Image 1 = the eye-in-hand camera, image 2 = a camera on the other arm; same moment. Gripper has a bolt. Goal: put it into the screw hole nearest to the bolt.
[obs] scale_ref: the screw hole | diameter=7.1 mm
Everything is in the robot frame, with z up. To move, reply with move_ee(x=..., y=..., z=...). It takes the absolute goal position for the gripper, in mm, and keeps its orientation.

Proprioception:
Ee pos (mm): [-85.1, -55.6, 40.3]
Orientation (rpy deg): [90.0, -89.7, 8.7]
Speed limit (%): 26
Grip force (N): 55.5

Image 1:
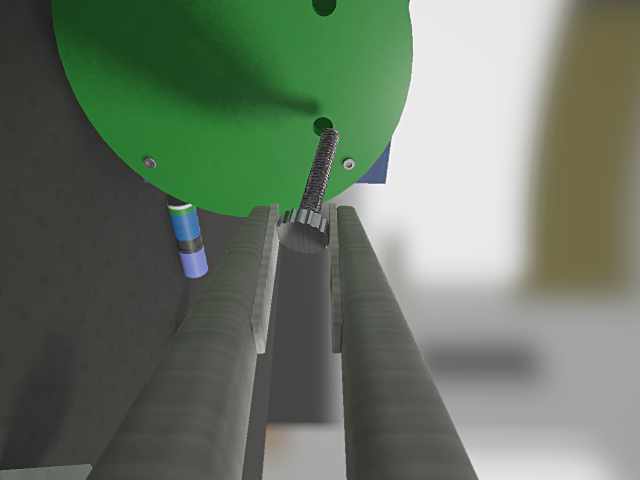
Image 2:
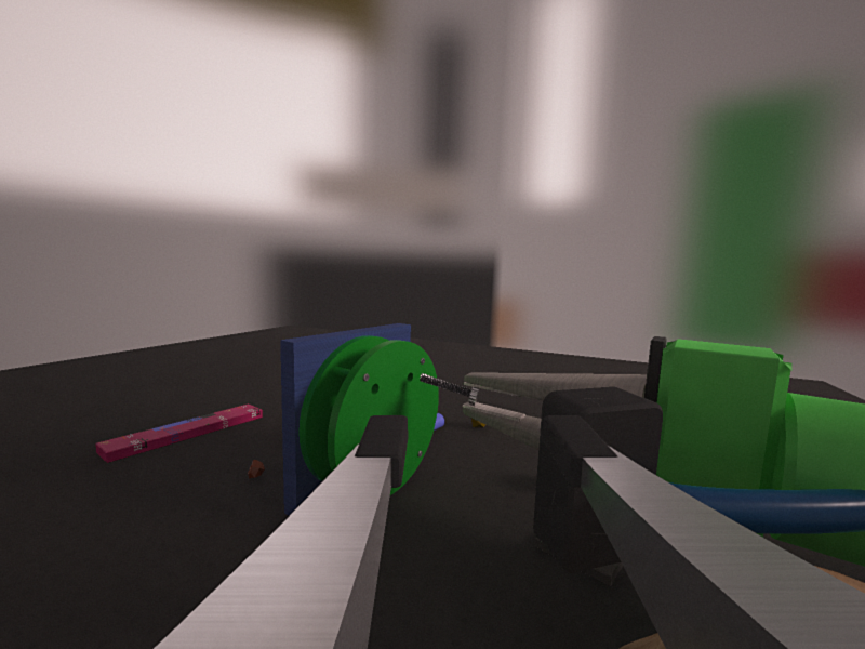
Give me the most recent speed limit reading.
26%
